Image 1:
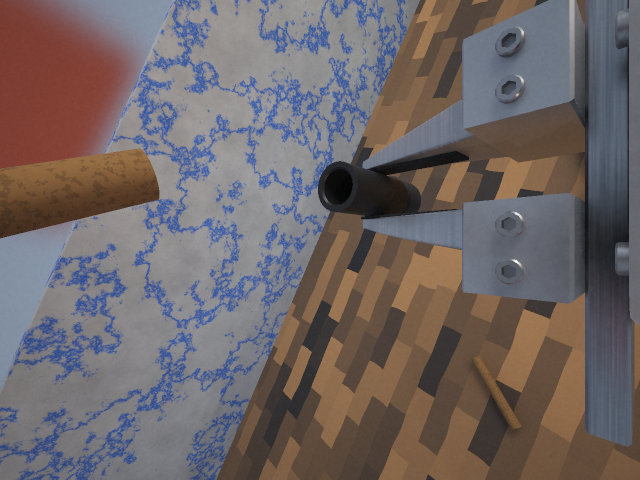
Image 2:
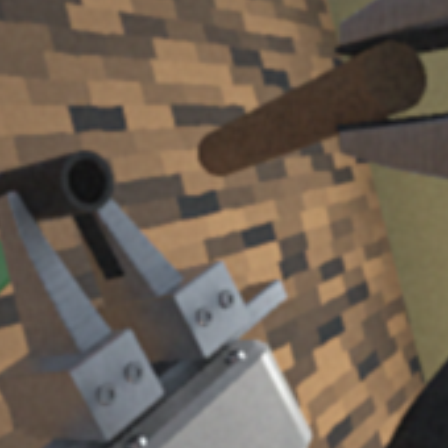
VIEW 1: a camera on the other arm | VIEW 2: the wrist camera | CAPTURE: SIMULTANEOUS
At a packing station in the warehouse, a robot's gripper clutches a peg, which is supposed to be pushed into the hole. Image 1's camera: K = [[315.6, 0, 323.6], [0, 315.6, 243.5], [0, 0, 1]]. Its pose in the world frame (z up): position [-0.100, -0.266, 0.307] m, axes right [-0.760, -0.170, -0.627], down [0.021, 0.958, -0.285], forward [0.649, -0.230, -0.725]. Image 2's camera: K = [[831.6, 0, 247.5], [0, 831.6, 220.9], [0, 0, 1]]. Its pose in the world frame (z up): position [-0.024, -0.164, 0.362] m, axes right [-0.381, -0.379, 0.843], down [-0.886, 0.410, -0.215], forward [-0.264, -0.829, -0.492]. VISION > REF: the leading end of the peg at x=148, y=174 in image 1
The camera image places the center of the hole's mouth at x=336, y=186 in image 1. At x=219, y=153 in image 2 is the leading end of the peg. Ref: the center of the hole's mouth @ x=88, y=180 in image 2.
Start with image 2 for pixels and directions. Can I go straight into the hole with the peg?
No. Swing the peg's rear end 4 deg toward the bottom of the picture and 22 deg to the far side, pivoting on its tip. Shift the peg 4 mm to the far side. Then push it straight in.
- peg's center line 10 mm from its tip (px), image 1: x=68, y=190
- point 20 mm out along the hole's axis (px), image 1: x=277, y=173
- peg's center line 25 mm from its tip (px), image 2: x=281, y=126
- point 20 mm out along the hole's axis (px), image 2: x=146, y=167
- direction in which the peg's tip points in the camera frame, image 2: [-0.38, 0.08, 0.92]
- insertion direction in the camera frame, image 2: [-0.70, 0.09, 0.71]
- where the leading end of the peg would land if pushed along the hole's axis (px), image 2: x=71, y=185
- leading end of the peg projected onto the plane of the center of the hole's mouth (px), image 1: x=334, y=203
